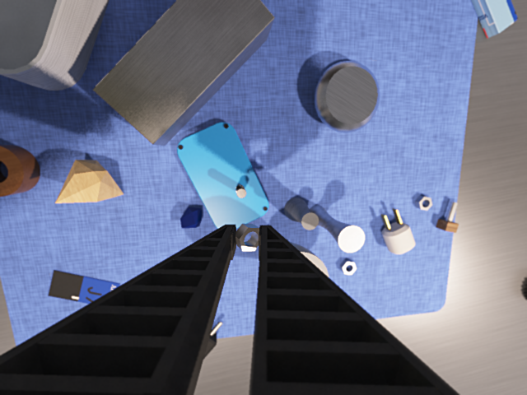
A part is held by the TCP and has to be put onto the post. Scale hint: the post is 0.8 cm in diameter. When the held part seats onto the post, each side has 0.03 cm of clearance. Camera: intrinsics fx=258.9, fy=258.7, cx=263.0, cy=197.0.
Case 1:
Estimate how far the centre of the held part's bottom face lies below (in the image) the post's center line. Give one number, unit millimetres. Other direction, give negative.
12
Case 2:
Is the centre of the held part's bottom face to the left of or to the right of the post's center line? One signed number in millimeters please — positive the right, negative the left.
-2
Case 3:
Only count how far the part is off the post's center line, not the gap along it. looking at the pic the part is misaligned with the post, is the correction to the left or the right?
to the right
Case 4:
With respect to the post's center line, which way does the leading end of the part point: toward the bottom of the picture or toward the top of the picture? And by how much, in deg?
Hard to tell from this view: somewhere between 20.0° up and 8.0° down. I'd look again from closer, or from another side.
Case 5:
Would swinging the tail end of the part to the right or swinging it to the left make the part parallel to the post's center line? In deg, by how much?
Hard to tell from this view: somewhere between 36.0° left and 8.0° left. I'd look again from closer, or from another side.
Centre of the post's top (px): [241, 193]
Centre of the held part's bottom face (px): [245, 234]
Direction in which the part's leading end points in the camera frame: [-0.54, -0.25, 0.80]
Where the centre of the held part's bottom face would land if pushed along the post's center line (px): [239, 207]
